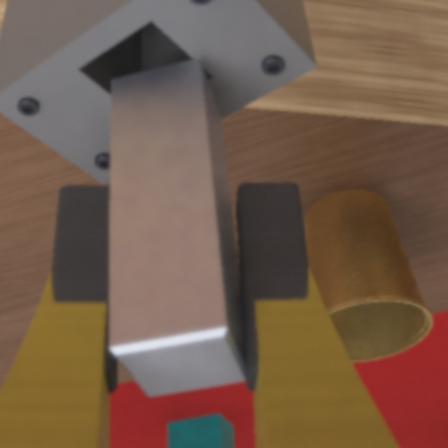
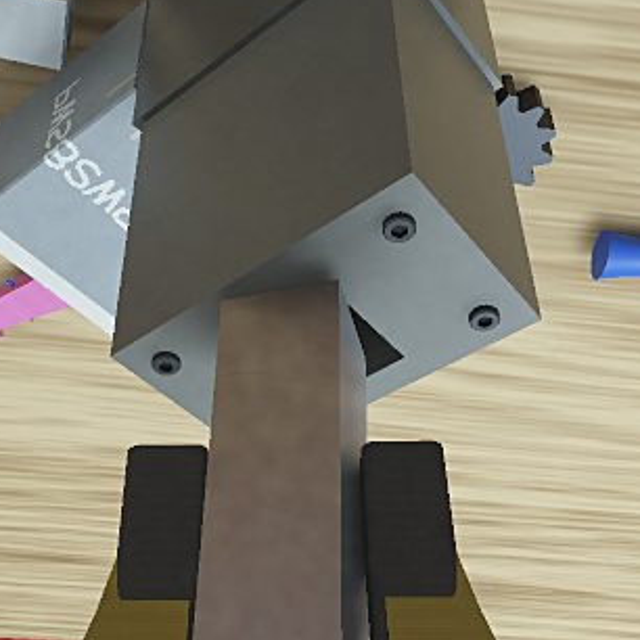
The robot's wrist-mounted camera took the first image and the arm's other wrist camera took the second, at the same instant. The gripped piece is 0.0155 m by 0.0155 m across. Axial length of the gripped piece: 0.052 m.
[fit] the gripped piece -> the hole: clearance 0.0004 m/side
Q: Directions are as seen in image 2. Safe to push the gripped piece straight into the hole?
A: No. Twist the gripped piece 23 deg counterclockwise, as seen from its rear end. Shift the gripped piece 3.5 mm right and 5.7 mm farther from the camera. Then slide it straight in.
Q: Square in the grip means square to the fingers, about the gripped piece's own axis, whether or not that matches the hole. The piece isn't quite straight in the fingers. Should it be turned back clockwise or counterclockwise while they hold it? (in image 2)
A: It should be turned back clockwise, 15 degrees.
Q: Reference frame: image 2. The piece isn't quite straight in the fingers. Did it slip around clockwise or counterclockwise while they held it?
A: It slipped around counterclockwise, 15 degrees.
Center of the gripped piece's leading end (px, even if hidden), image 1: [167, 97]
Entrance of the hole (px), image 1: [145, 72]
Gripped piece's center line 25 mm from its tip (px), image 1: [174, 210]
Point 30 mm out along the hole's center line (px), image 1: [145, 216]
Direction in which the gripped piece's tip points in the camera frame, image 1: [-0.04, -0.76, 0.64]
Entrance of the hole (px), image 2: [322, 351]
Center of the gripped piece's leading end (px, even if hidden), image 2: [295, 326]
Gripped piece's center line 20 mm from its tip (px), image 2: [292, 449]
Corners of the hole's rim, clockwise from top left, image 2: [238, 345], [334, 291], [405, 357], [311, 404]
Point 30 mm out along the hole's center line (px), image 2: [327, 538]
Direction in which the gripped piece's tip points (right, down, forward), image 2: [0.04, -0.81, 0.58]
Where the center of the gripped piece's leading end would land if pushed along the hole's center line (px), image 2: [295, 323]
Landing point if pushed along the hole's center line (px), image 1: [167, 95]
